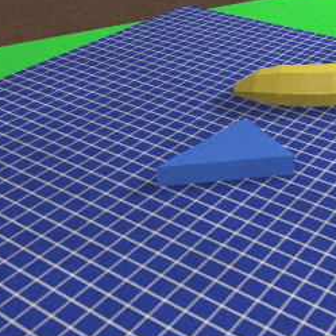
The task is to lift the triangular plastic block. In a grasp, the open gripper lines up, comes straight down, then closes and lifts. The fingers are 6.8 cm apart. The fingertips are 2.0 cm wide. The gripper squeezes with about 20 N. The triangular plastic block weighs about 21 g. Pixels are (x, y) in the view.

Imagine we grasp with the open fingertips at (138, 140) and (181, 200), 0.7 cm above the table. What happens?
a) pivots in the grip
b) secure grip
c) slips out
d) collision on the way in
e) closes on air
b
